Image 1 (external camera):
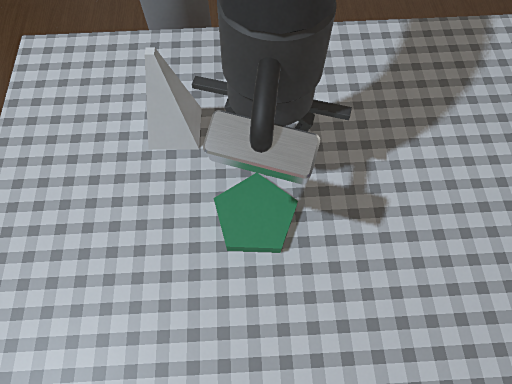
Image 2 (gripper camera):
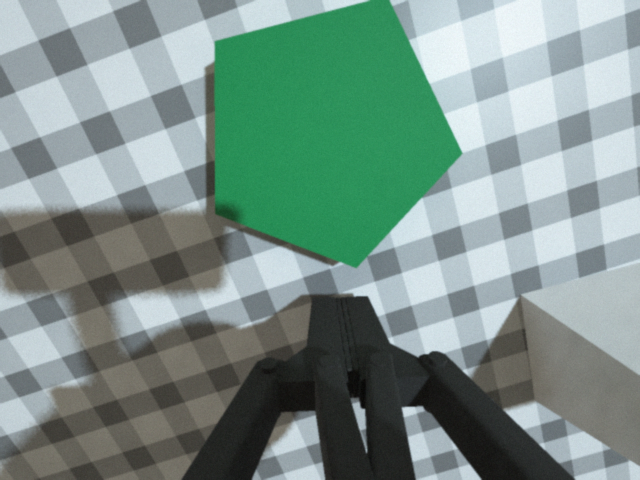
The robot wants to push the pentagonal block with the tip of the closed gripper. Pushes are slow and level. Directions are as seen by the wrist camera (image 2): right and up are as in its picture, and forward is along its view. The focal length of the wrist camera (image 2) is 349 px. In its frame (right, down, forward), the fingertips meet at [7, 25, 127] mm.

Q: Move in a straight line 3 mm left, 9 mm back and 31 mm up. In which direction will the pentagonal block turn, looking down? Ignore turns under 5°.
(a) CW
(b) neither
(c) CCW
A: b

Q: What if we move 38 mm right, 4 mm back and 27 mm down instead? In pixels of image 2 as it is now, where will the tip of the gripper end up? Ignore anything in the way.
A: [449, 387]

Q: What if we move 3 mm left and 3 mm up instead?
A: [333, 301]
